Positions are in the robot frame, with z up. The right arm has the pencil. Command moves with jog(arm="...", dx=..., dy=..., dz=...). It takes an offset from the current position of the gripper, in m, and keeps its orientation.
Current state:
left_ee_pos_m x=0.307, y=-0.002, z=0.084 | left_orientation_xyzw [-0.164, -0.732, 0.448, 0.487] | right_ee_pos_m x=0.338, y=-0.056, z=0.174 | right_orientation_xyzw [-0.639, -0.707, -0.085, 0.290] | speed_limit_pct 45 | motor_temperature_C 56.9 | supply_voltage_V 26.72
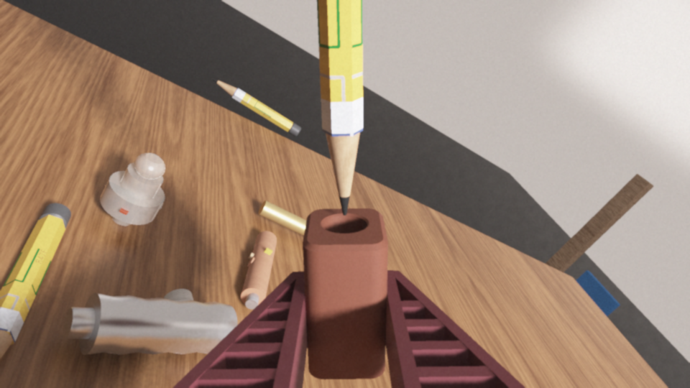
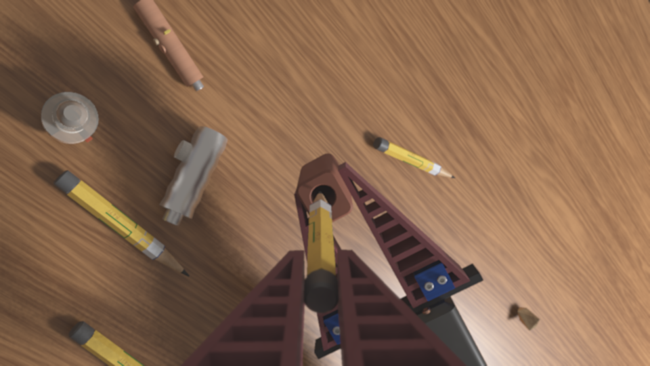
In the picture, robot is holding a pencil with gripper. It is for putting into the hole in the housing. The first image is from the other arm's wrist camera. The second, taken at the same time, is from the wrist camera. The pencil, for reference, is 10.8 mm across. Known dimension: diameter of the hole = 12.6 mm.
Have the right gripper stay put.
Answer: jog(arm="right", dx=0.000, dy=0.000, dz=0.000)
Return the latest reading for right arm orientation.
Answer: [-0.639, -0.707, -0.085, 0.290]
